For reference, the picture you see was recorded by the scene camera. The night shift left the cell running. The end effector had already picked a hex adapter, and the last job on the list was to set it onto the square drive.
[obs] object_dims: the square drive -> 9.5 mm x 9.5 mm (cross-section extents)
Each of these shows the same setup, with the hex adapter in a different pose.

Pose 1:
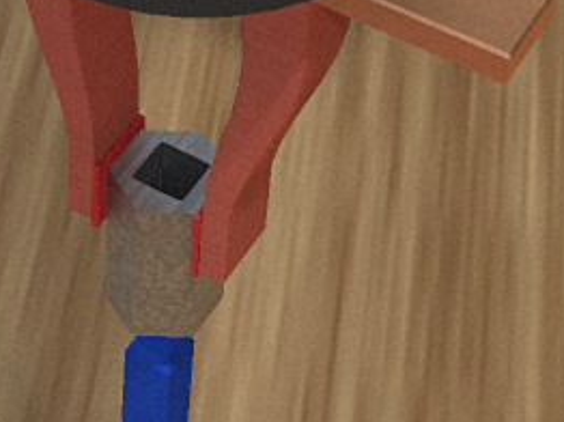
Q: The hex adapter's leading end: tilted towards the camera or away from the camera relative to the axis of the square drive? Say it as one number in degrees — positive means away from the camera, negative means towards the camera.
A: 0
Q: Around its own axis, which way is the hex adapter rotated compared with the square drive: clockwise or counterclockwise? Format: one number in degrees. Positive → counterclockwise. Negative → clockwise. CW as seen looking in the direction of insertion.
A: 0
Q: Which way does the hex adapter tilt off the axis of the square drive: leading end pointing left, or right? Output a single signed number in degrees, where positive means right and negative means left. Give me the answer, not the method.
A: 0
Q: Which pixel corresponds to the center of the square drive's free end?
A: [160, 339]
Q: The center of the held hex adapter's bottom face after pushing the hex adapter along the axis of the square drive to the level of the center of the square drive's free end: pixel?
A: [160, 339]
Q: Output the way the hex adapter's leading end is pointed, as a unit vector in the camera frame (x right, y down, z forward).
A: [-0.04, 0.78, 0.63]

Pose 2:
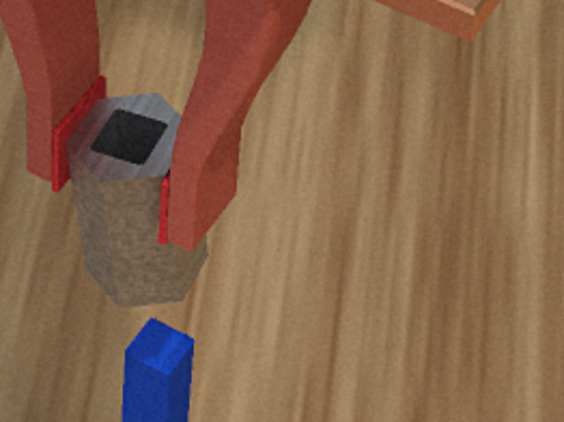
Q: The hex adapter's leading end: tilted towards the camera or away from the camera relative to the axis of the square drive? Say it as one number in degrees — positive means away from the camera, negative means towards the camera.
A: +1
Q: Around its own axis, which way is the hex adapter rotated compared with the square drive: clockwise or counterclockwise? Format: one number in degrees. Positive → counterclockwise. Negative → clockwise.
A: +5
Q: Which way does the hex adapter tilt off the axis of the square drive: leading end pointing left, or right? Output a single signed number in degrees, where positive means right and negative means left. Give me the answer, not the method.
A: +8
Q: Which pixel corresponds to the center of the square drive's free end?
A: [160, 339]
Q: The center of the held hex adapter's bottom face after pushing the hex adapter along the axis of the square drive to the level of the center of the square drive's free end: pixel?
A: [142, 352]
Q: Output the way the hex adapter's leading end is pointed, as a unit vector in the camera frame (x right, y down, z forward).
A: [0.09, 0.77, 0.64]

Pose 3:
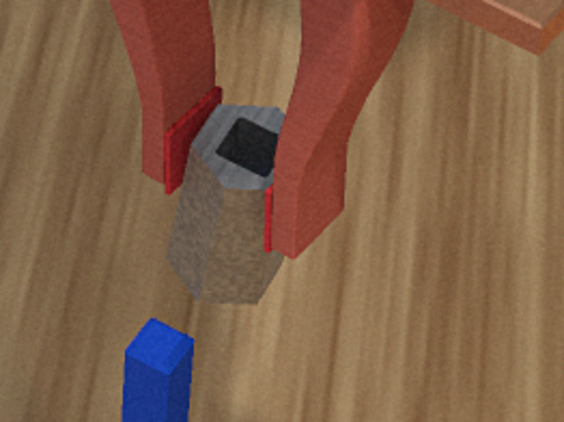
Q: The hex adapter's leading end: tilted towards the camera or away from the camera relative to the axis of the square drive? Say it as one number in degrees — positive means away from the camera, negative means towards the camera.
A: +3
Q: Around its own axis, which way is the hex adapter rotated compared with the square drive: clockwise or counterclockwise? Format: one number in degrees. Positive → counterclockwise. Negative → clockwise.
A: +4
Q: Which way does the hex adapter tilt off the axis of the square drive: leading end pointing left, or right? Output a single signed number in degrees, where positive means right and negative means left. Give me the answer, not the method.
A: -5
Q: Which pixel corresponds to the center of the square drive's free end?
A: [160, 339]
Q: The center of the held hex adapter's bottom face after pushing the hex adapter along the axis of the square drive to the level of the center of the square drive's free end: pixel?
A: [219, 307]
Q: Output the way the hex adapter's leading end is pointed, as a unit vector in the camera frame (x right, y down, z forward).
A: [-0.13, 0.74, 0.66]

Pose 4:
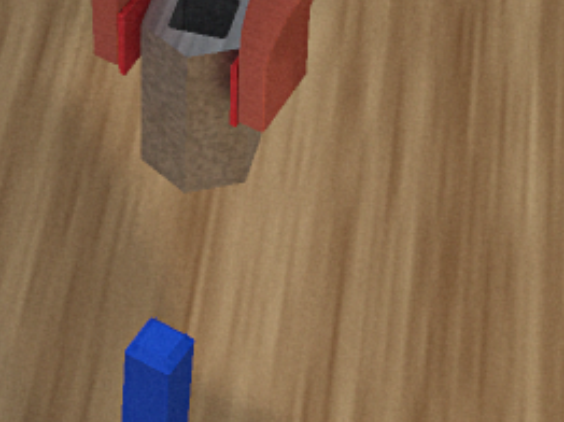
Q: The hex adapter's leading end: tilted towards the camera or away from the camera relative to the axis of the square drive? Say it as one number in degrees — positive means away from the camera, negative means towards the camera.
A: 0
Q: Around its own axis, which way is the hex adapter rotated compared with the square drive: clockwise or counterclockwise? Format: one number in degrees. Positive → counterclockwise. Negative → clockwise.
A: +15
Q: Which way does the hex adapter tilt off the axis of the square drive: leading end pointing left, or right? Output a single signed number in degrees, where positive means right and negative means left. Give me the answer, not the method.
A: +2
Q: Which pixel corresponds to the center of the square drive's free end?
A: [160, 339]
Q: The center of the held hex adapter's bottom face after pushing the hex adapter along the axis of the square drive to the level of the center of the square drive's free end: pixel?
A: [189, 305]
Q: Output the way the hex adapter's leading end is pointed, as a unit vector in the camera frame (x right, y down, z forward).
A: [-0.01, 0.78, 0.62]

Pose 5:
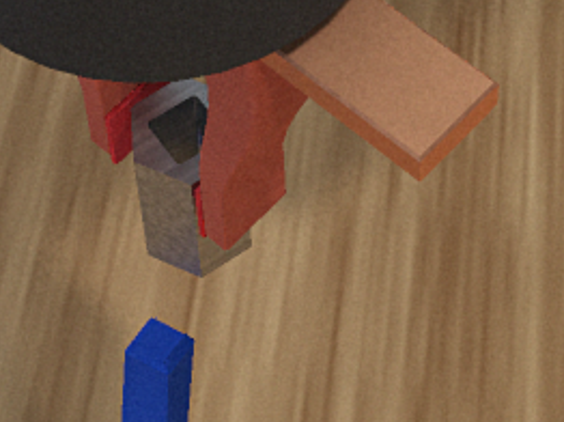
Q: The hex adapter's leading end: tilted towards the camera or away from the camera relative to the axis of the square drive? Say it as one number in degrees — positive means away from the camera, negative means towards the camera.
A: +12
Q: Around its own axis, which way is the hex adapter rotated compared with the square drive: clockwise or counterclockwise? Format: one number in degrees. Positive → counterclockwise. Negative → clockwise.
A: -26
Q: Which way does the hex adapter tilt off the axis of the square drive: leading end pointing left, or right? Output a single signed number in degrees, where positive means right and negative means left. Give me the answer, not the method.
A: +6
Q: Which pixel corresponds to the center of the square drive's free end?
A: [160, 339]
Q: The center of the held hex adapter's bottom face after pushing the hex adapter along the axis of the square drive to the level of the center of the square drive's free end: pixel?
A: [191, 304]
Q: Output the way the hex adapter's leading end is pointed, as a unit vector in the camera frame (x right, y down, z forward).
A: [0.07, 0.63, 0.77]

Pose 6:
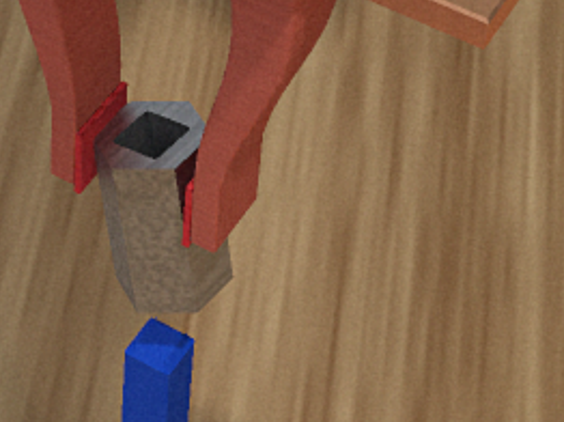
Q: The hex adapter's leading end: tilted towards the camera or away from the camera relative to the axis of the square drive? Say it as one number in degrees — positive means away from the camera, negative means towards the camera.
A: -8
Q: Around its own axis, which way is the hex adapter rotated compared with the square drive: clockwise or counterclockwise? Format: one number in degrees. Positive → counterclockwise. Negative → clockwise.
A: -7
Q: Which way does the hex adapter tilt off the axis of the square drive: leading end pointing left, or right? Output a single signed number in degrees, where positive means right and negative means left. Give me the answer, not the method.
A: +10
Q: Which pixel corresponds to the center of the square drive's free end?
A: [160, 339]
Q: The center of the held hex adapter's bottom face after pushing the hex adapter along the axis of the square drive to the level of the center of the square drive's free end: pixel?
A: [171, 326]
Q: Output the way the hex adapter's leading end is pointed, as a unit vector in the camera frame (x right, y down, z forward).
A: [0.12, 0.86, 0.50]

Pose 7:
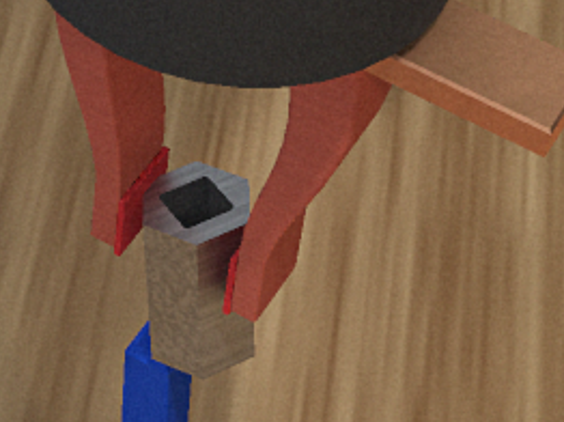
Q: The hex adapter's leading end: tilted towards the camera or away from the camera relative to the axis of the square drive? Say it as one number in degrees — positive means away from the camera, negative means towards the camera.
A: -6
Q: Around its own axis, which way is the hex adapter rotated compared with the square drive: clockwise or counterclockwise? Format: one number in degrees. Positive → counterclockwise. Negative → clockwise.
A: -30
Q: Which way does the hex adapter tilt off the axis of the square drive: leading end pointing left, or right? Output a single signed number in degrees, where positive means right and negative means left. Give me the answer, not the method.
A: +5
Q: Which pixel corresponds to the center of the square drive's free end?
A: [160, 339]
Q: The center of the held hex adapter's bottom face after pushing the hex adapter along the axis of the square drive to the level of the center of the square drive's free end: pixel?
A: [202, 342]
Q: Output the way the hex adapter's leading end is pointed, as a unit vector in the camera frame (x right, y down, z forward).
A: [0.05, 0.84, 0.54]

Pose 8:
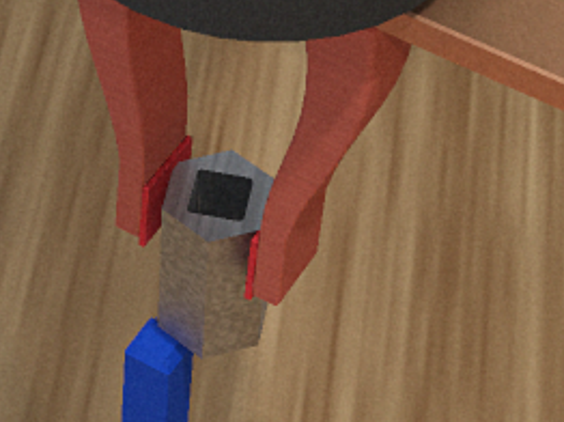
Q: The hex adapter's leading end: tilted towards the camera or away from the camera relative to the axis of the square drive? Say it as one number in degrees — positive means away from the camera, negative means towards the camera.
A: +1
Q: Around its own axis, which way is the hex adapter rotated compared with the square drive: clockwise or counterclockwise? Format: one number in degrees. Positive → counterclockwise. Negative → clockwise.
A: +19
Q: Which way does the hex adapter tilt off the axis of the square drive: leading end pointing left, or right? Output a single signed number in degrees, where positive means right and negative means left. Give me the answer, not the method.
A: +1
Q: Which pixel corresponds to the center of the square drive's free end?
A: [160, 339]
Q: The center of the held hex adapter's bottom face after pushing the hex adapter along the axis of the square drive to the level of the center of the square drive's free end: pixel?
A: [212, 323]
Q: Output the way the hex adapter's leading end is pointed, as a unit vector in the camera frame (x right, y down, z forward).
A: [-0.02, 0.77, 0.64]
